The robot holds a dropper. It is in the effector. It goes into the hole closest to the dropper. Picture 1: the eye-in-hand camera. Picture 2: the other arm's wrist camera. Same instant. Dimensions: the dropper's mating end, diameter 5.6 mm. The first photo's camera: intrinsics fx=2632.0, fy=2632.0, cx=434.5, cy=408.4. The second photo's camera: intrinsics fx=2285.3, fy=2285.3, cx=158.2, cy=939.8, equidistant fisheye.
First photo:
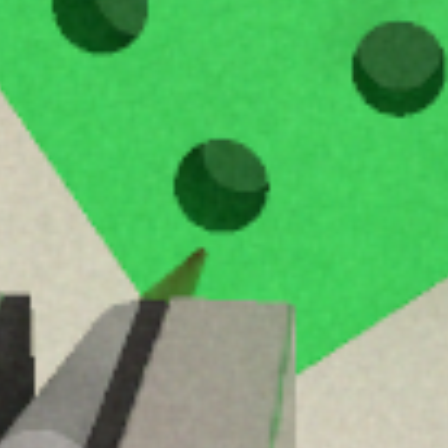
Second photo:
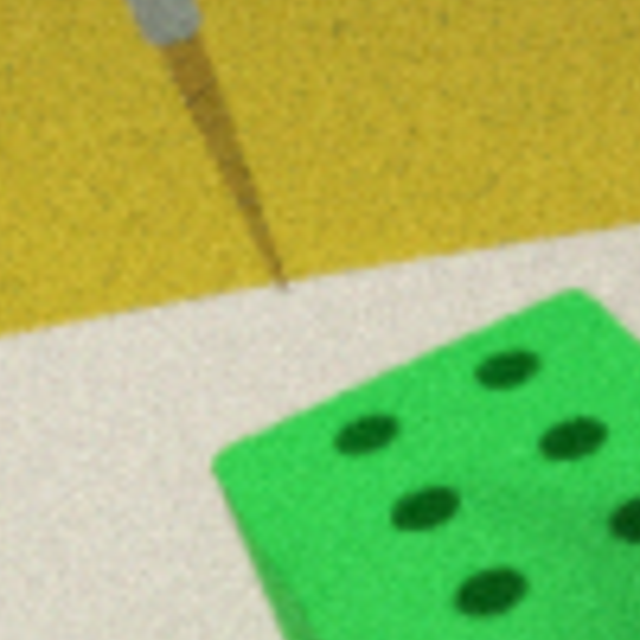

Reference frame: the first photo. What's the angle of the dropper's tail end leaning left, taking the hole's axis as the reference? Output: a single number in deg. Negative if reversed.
3
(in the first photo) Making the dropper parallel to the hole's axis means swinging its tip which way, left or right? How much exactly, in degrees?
Left, 3°
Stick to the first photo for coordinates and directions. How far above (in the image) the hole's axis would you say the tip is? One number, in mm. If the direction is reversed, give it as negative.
-3.6
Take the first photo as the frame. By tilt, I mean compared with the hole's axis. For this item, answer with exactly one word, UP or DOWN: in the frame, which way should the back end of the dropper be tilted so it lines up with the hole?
UP
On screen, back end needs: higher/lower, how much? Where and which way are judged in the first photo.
Higher, 3°
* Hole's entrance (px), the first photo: (221, 186)
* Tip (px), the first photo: (201, 253)
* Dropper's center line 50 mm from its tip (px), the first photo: (109, 387)
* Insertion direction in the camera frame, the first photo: [-0.01, -0.19, 0.98]
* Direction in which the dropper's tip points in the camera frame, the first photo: [0.04, -0.24, 0.97]
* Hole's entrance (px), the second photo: (366, 434)
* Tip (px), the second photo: (287, 293)
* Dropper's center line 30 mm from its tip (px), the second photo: (197, 84)
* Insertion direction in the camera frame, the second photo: [0.34, 0.66, 0.67]
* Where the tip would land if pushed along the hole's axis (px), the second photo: (341, 436)
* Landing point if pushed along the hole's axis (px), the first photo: (219, 222)
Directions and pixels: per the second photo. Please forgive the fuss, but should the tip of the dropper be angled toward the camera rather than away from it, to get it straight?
No
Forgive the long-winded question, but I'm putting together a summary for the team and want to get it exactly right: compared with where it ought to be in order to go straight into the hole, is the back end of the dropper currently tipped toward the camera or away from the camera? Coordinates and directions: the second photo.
Away
